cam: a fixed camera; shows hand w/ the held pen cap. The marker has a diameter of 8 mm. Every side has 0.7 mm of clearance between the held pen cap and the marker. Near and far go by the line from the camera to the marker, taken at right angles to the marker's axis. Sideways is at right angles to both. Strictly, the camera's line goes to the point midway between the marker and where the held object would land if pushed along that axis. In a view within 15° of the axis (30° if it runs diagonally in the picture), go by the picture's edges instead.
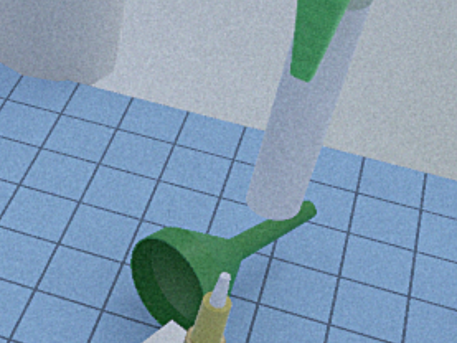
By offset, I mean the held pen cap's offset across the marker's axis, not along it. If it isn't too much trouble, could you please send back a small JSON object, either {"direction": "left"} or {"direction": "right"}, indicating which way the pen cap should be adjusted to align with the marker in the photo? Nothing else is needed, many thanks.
{"direction": "left"}
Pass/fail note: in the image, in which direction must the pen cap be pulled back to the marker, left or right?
Left
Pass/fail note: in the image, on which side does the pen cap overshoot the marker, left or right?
Right
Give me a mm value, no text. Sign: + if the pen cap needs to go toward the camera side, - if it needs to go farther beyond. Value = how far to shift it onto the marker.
-1.4
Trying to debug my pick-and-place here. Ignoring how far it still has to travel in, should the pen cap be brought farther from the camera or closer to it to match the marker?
Farther
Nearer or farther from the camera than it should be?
nearer
